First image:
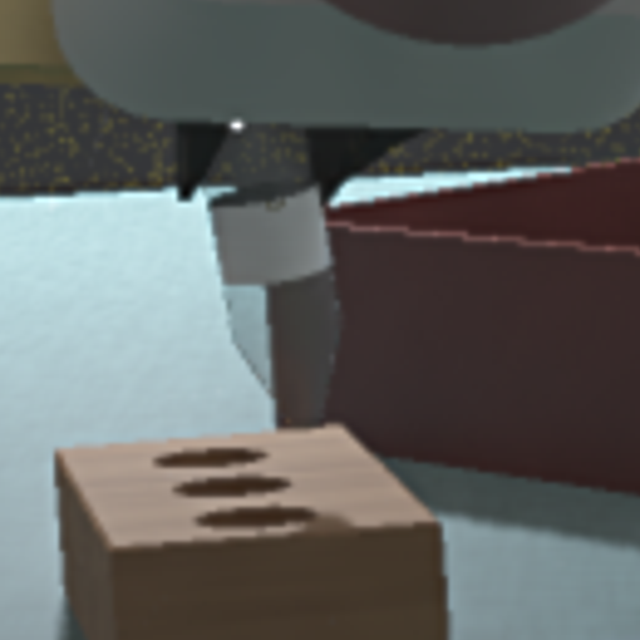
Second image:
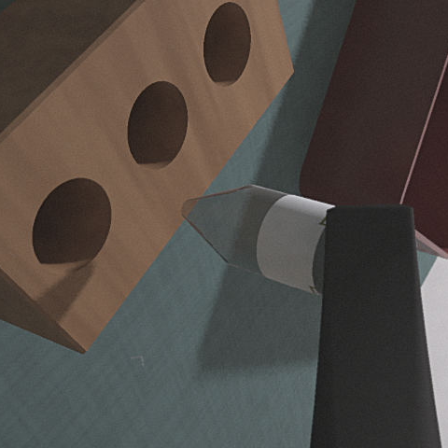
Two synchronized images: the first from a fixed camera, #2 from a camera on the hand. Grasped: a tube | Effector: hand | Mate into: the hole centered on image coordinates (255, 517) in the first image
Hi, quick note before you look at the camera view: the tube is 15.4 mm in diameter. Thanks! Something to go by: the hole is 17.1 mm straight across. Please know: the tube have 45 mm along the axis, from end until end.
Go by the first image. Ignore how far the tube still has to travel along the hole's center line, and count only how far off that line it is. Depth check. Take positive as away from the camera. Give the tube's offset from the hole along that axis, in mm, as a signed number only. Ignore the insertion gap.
+17.0
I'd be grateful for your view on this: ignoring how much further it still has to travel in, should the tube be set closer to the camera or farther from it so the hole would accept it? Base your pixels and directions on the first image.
closer
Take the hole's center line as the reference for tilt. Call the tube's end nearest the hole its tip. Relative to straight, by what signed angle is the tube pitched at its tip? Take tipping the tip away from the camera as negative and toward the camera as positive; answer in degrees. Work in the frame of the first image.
-4°
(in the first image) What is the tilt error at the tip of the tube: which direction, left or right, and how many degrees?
Right, 6°
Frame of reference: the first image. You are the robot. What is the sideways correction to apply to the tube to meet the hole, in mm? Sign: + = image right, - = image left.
-7.7 mm
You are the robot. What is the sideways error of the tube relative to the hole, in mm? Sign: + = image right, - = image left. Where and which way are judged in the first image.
+7.7 mm
